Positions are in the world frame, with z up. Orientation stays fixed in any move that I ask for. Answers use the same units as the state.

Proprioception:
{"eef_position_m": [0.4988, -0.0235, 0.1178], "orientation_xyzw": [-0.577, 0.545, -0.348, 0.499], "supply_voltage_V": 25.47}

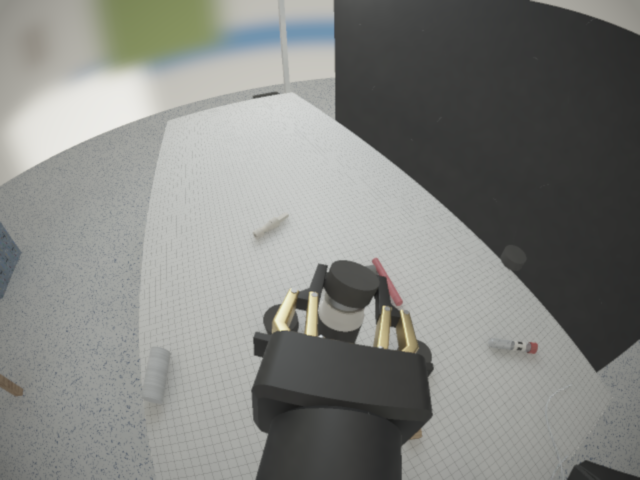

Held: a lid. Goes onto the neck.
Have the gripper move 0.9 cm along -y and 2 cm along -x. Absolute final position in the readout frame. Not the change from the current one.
[0.4788, -0.0325, 0.1178]
